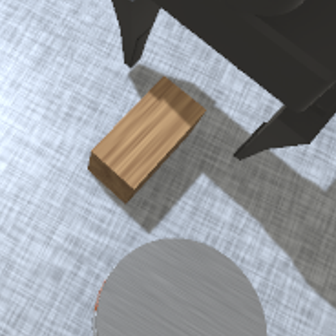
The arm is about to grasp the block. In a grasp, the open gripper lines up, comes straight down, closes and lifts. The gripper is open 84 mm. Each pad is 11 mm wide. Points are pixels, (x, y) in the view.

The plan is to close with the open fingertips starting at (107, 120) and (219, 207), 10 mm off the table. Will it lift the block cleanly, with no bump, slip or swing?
Yes.
